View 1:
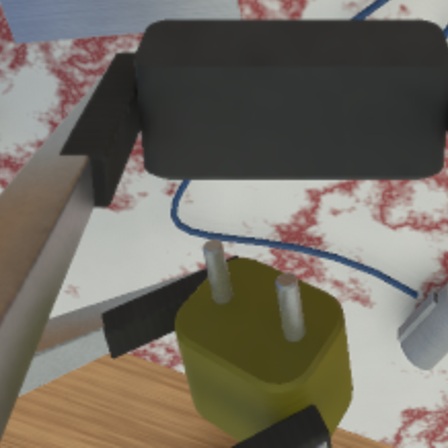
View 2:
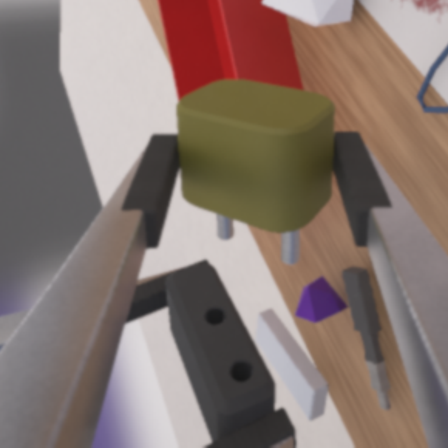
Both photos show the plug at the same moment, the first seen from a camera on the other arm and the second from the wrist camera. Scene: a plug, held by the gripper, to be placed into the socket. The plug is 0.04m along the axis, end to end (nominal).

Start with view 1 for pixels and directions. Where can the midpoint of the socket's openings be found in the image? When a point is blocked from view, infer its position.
(251, 154)

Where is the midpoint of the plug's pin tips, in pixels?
(247, 261)

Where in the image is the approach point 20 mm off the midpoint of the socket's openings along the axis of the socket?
(253, 243)

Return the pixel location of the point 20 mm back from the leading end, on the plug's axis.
(260, 331)

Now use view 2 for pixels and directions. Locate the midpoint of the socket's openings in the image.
(227, 341)

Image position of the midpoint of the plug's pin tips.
(256, 247)

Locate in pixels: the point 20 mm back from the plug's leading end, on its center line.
(255, 177)

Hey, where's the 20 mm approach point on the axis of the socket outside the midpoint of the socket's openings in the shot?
(225, 288)

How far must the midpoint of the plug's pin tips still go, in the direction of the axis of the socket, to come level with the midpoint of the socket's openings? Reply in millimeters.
32.1 mm

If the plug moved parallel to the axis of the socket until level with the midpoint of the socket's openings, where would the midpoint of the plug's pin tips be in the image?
(257, 336)

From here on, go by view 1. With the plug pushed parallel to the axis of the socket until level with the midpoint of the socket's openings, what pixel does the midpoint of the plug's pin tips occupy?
(244, 127)

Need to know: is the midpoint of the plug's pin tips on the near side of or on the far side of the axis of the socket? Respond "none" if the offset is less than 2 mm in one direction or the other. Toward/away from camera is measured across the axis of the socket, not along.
far side

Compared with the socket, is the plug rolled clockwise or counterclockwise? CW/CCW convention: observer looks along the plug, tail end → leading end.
counterclockwise

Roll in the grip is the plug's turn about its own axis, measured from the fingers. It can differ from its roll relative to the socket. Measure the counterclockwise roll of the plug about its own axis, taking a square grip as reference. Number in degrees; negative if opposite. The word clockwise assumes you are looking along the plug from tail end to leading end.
-31

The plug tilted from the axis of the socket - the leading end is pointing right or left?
left

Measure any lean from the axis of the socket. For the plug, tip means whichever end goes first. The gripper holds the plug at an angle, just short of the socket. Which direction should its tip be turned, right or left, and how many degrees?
Right, 7 degrees

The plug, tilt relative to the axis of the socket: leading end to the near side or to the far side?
near side

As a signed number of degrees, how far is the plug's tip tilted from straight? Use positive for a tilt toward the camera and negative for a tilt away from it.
+2°

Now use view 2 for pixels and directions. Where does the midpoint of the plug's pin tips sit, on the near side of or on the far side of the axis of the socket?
far side

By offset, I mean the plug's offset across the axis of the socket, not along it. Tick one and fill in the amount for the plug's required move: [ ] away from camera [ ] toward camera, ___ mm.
Toward camera, 1.4 mm
